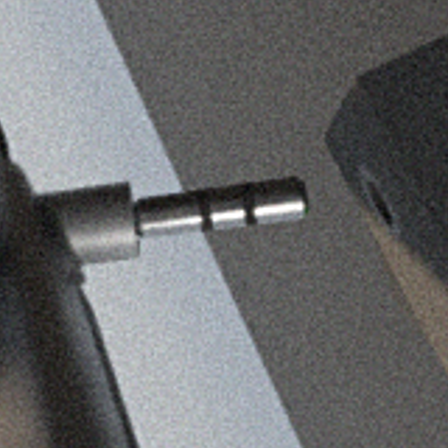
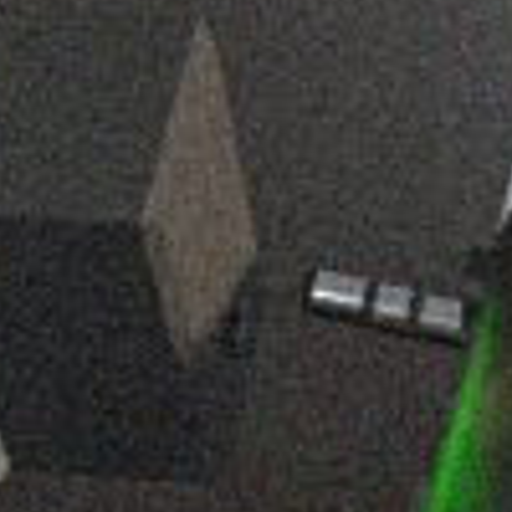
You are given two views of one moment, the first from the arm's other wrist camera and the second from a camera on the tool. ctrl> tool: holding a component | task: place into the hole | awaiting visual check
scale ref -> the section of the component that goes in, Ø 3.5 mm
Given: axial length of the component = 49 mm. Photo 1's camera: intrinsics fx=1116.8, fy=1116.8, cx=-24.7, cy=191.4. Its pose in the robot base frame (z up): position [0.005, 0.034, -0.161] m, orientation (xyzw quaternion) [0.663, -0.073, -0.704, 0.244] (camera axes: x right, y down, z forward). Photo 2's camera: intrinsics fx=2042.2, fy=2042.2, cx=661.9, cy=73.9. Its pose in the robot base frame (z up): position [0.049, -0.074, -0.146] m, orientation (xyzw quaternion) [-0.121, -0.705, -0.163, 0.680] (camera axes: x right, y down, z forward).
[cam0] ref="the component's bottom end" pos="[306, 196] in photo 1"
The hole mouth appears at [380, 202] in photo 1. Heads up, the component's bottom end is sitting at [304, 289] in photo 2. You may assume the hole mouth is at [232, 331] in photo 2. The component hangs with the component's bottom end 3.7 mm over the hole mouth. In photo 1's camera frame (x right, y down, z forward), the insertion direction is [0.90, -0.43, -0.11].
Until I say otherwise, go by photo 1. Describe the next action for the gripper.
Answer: Swing the component's rear end 17 degrees down in the image and 2 degrees closer to the camera, pivoting on its tip. Move the component 2.8 mm down in the image and 6.6 mm closer to the camera. Then slide it straight in.
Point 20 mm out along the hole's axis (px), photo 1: [136, 313]
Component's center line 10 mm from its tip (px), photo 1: [182, 212]
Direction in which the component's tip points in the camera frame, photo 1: [0.97, -0.14, -0.19]
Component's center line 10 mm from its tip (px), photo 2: [434, 319]
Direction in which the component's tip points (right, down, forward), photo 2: [-0.94, -0.25, -0.22]
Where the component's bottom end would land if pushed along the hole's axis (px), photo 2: [255, 286]
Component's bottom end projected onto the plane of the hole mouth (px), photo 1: [348, 177]
